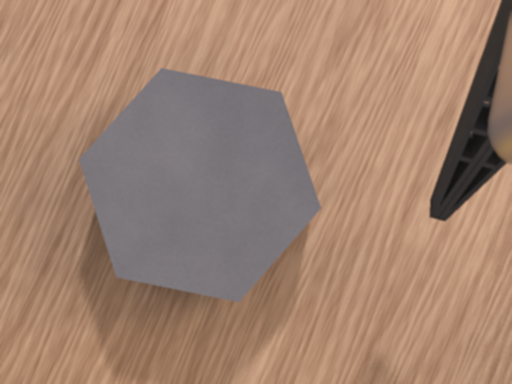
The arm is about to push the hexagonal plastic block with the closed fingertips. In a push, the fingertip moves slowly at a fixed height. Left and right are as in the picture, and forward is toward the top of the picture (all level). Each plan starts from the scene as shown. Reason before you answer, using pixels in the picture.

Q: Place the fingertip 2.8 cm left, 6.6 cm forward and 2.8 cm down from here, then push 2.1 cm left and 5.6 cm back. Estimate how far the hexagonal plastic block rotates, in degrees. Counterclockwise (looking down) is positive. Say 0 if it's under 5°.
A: Center of mass: [204, 187]
Path: [338, 35] to [281, 184]
Looking along the push, its line passes 2.7 cm left of the center of mass.
Pushing on the left turns it clockwise.
Answer: -18

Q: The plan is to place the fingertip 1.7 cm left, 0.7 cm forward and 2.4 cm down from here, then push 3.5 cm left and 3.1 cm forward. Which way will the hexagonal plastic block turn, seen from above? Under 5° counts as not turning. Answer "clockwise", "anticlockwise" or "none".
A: Center of mass: [204, 187]
Path: [371, 193] to [273, 109]
Looking along the push, its line passes 3.8 cm right of the center of mass.
Pushing on the right turns it counterclockwise.
Answer: anticlockwise

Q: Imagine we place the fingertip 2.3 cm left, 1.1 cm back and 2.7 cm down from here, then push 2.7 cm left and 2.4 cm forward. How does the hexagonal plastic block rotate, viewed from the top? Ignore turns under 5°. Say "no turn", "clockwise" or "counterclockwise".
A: Center of mass: [204, 187]
Path: [354, 242] to [280, 177]
Looking along the push, its line passes 2.1 cm right of the center of mass.
Pushing on the right turns it counterclockwise.
Answer: counterclockwise
